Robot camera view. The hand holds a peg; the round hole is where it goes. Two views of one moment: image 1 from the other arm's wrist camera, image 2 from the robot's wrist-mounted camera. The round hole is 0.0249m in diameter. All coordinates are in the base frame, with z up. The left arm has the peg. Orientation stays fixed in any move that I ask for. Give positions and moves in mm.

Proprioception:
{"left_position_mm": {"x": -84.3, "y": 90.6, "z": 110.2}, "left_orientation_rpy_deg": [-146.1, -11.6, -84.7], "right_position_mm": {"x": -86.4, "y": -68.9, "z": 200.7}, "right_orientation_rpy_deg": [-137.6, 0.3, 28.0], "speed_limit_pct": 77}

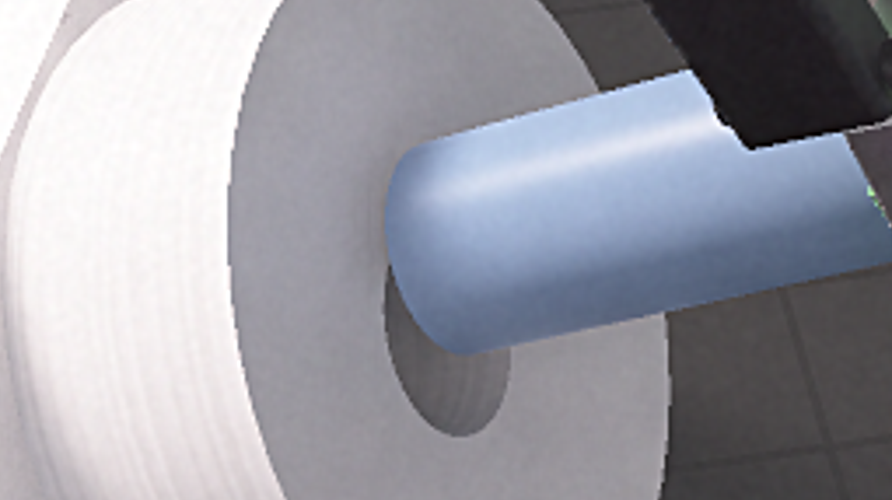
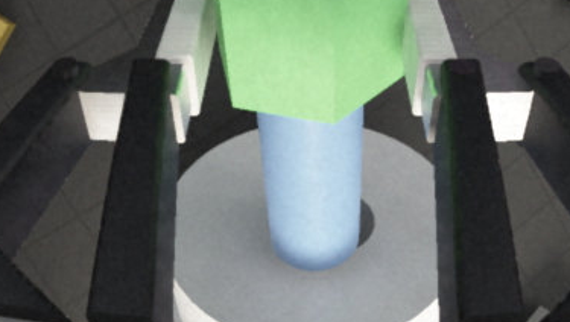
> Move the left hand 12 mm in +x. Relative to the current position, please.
{"x": 12.0, "y": 0.0, "z": 0.0}
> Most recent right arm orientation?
[-137.6, 0.3, 28.0]
